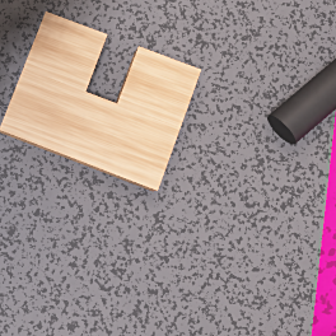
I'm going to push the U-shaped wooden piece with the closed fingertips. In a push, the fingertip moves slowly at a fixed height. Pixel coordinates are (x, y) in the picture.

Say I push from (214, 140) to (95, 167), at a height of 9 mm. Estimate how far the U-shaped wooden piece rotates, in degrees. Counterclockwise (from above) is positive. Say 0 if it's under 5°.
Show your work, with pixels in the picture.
In the picture, it goes mostly left.
The center of mass is at (98, 104).
The push's line passes below the center of mass.
Pushing left, below the center of mass, turns it clockwise.
Answer: -30
